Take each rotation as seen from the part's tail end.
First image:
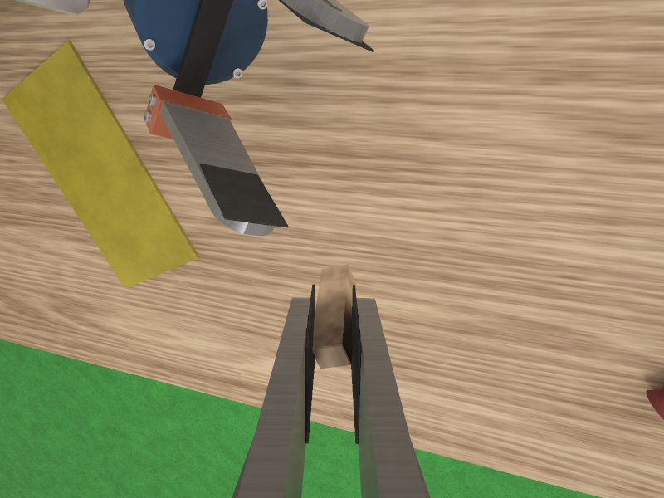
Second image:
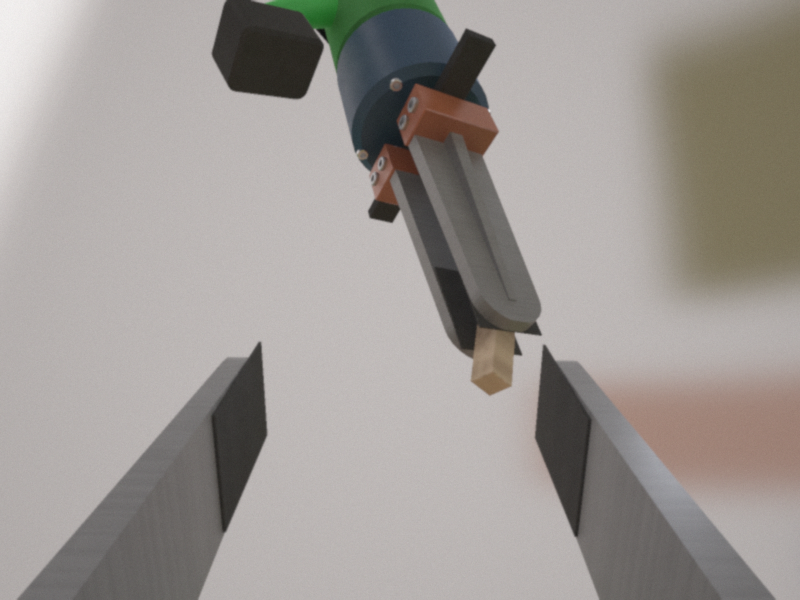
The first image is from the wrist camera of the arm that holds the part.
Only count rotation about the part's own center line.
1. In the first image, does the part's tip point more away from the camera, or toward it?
Away

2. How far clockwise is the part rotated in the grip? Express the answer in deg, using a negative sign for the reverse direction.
-17.8
